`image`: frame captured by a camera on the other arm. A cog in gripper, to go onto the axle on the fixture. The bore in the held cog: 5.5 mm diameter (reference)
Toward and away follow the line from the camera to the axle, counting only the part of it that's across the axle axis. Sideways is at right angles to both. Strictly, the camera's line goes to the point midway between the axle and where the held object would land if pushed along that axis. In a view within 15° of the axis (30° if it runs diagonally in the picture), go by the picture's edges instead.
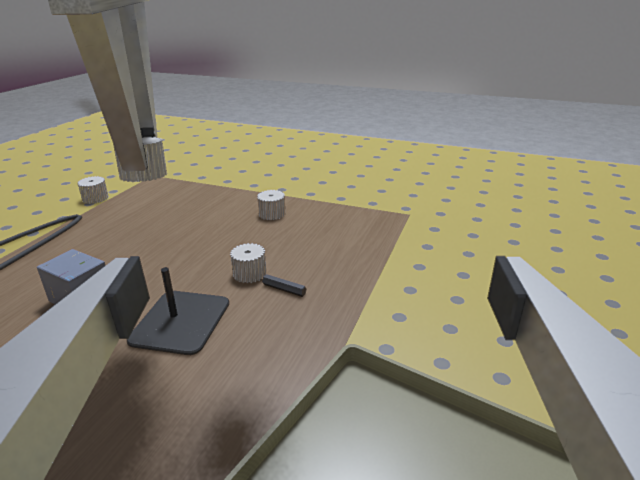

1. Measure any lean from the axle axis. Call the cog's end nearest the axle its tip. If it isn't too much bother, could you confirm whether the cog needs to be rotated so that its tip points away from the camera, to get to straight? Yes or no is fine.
Yes
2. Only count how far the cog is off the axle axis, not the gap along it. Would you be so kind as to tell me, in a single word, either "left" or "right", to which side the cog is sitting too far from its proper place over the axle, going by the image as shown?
left
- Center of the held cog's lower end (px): (143, 176)
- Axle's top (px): (164, 269)
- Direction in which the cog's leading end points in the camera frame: [0.02, 0.92, 0.38]
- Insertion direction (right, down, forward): [0.01, 0.87, 0.49]
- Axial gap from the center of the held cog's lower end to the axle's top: 67.1 mm
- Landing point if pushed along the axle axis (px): (162, 269)
